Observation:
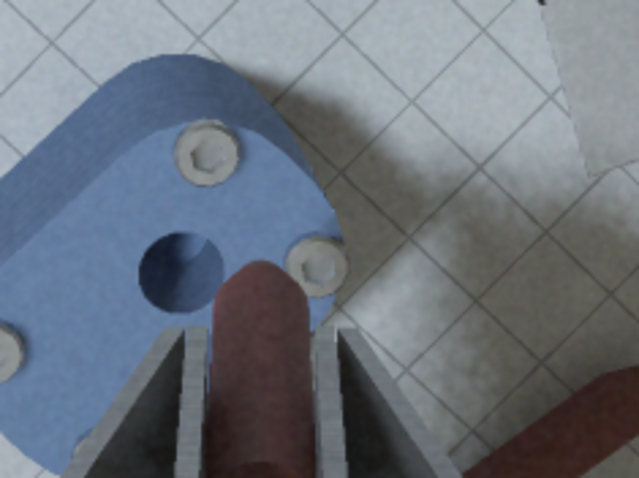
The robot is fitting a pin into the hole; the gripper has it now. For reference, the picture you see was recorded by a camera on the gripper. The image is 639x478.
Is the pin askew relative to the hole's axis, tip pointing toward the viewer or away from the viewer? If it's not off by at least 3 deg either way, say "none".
toward
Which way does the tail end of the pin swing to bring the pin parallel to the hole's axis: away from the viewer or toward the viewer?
toward
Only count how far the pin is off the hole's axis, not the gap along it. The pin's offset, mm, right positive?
6.7 mm
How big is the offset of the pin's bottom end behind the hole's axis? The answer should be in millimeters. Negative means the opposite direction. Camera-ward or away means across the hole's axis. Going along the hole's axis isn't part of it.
-7.9
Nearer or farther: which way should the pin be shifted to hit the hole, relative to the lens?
Farther
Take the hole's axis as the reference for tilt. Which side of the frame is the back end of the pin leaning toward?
Left
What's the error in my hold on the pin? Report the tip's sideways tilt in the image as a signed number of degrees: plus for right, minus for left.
10.0°
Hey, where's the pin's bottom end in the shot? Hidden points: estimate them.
(261, 282)
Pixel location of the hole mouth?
(181, 273)
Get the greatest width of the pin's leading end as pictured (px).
51 px
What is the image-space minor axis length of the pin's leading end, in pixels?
45 px
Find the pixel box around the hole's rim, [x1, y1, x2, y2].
[138, 231, 224, 313]
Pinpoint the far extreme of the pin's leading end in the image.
(268, 303)
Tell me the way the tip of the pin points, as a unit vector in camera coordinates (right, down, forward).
[0.00, -0.32, 0.95]
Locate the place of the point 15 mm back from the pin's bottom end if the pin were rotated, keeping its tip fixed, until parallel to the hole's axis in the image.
(288, 351)
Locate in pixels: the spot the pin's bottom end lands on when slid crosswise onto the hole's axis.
(215, 389)
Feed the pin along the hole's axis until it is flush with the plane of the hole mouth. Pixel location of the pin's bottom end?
(221, 179)
